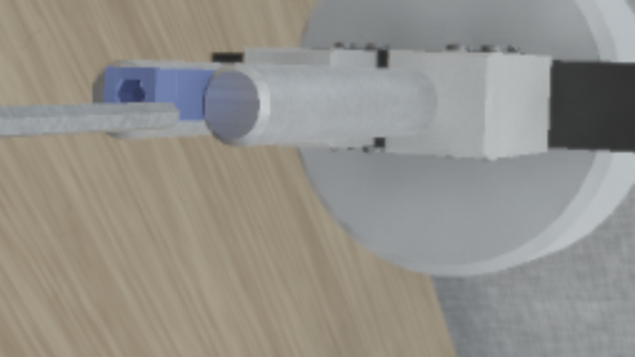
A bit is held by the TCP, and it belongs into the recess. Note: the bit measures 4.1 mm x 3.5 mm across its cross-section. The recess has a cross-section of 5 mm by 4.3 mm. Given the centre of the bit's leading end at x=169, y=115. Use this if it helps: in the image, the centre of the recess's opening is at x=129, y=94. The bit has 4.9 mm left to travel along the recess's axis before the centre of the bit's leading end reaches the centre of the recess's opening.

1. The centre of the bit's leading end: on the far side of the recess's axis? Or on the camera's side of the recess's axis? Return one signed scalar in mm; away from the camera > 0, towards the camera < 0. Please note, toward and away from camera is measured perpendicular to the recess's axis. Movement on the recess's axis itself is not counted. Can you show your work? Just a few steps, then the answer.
Tip at x=169, y=115, recess at x=129, y=94
Gap along the axis ≈ 4.9 mm
Pushed straight in, it lands at x=185, y=114
Its miss has a component of 55.5 px towards the camera
Scale that way ≈ 5.82 px/mm
Offset = 55.5 / 5.82 = 9.5 mm
Final answer: -9.5
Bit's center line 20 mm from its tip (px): x=86, y=118
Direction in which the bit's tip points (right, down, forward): [0.48, -0.03, 0.87]
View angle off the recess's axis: 31°
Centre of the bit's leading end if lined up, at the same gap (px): x=112, y=94
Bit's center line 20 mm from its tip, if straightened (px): x=94, y=118
